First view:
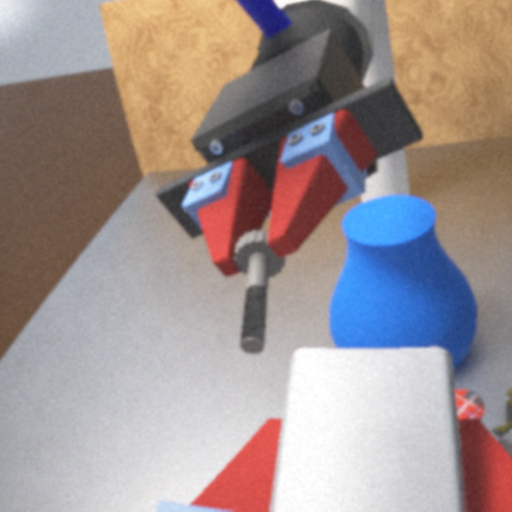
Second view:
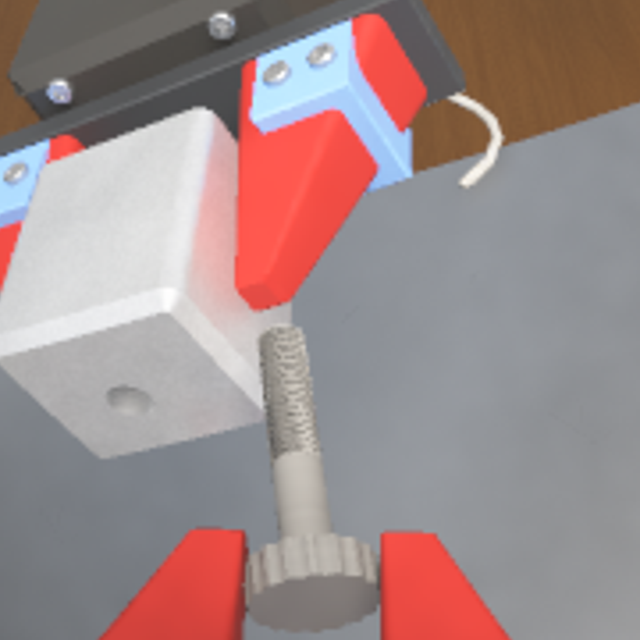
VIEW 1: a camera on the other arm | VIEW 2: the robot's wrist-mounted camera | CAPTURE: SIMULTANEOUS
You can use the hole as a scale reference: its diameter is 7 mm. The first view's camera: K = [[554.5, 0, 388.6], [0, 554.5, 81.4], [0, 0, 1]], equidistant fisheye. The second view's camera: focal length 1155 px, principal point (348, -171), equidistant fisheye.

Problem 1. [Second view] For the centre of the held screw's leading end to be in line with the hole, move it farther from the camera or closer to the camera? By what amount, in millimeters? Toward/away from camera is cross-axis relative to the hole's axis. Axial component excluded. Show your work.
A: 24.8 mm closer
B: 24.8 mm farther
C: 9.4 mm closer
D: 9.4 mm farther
The second view: leading end at (280, 338), hole at (129, 400)
The first view: leading end at (252, 347), hole at (380, 386)
Let g be the gap along the axis, d the offset away from the second view's camera, and s the offset to the right in the second view
s ≈ 18.7 mm
In the second view it looks -11.4 mm out along the axis: 0.82 g + 0.58 d - 0.04 s = -11.4
In the first view it looks 7.9 mm out along the axis: 0.83 g - 0.43 d - 0.35 s = 7.9
Solving: g = 4.6 mm, d = -24.8 mm
Answer: B
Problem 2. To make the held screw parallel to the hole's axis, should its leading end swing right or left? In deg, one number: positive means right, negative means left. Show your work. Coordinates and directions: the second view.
Leading end at (280, 338)
30 mm back along its center line: (306, 541)
If it were straight, that would be at (265, 542)
The difference has a component of 40.4 px right
At about 9.37 px/mm, that's 40.4 / 9.37 = 4.3 mm
Its back end leans asin(4.3 / 30) = 8° that way, so its leading end points left
Answer: +8
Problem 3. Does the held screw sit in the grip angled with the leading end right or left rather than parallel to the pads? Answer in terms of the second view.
left
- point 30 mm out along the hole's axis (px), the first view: (381, 296)
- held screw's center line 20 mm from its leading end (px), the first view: (256, 291)
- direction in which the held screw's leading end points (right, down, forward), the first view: [0.13, 0.35, -0.93]
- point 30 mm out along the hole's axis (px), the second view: (96, 581)
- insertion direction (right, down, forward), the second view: [0.01, -0.42, 0.91]
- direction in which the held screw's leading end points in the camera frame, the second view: [-0.13, -0.42, 0.90]
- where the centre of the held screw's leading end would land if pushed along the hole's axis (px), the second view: (282, 312)
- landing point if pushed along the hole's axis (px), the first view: (248, 361)
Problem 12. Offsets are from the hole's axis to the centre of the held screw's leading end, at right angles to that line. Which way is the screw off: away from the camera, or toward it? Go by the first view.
toward
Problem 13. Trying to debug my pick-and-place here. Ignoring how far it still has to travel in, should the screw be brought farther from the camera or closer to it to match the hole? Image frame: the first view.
Farther
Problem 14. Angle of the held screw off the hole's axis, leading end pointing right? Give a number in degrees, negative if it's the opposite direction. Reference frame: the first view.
+7
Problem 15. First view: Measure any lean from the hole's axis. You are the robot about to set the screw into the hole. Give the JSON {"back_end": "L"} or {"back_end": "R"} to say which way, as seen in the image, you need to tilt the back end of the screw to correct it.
{"back_end": "R"}
